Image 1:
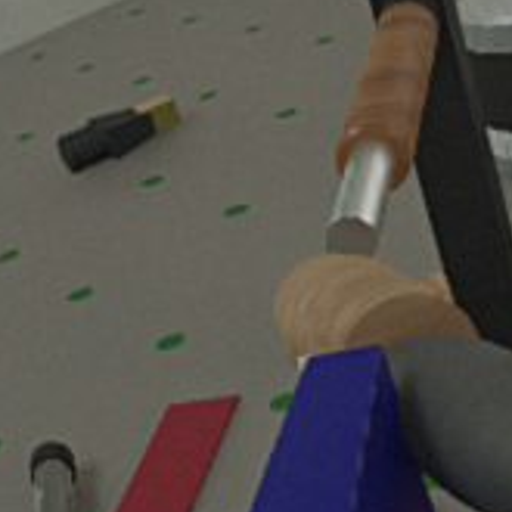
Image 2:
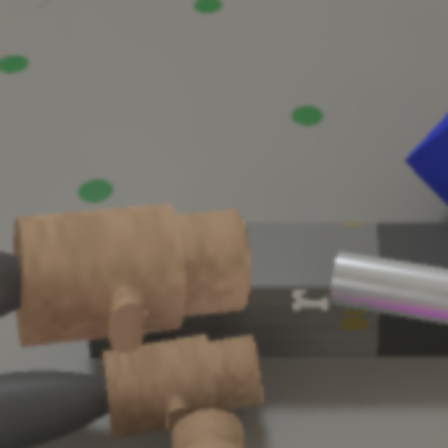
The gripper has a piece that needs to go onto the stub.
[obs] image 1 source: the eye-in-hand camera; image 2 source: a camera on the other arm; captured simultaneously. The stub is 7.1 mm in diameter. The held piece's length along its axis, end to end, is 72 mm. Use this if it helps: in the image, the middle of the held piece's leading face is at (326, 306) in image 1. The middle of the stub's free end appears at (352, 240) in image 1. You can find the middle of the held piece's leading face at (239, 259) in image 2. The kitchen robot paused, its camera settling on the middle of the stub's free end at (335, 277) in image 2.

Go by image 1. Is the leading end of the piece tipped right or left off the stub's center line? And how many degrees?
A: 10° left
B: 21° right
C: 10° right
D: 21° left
D

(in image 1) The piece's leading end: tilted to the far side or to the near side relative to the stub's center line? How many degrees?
21° to the far side

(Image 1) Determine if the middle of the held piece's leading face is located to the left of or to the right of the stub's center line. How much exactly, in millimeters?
1.1 mm left

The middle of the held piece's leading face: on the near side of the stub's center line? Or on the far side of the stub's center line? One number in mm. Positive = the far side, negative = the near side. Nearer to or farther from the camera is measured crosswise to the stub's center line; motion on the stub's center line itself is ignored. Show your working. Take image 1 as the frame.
Image 1: leading end at (326, 306), stub at (352, 240)
Image 2: leading end at (239, 259), stub at (335, 277)
Let g be the gap along the axis, d the offset away from image 1's camera, and s the offset to the right in image 1
s ≈ -1.1 mm
In image 1 it looks 8.8 mm out along the axis: 0.45 g + 0.89 d + 0.01 s = 8.8
In image 2 it looks 13.8 mm out along the axis: 0.99 g - 0.13 d + 0.04 s = 13.8
Solving: g = 14.3 mm, d = 2.7 mm
=> 2.7
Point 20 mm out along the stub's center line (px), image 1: (333, 311)
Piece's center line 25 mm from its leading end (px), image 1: (394, 356)
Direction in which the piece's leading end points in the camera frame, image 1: [-0.42, -0.20, 0.88]
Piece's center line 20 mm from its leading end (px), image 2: (96, 273)
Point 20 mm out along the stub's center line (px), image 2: (195, 254)
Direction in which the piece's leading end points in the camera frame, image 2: [0.95, -0.02, 0.32]
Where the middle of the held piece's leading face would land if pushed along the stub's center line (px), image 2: (339, 275)
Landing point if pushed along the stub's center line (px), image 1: (340, 255)

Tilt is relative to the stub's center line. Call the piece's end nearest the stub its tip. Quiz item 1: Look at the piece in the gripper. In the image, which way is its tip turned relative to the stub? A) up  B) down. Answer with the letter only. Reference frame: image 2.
A

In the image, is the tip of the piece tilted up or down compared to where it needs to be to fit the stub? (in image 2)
up
